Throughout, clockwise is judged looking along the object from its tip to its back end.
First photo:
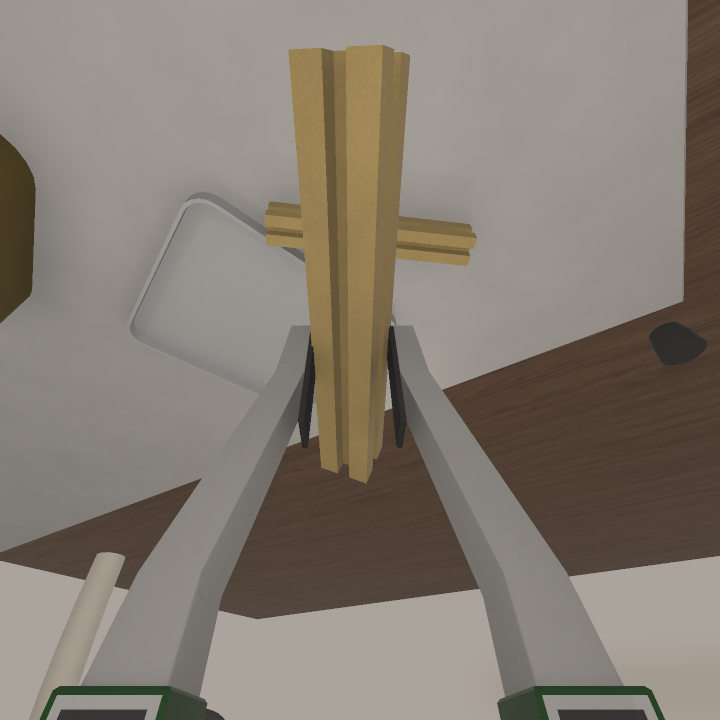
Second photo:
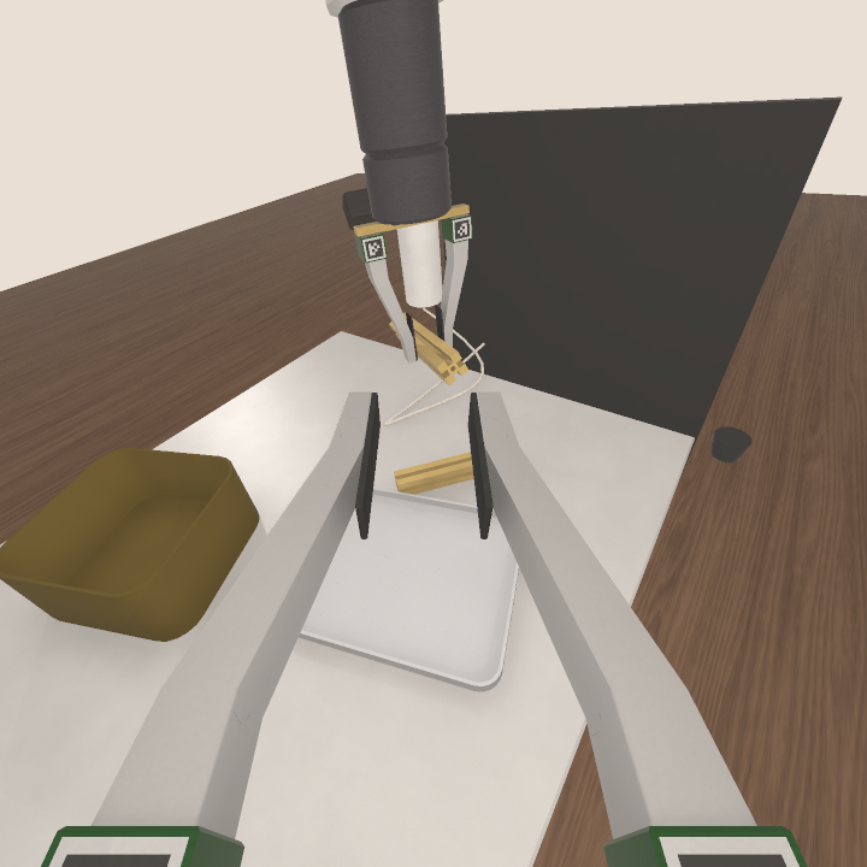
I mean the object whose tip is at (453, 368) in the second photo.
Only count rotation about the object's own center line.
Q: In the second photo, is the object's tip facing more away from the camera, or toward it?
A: toward
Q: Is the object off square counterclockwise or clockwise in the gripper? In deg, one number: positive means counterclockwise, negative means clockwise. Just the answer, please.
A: +22
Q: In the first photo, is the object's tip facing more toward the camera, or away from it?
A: away
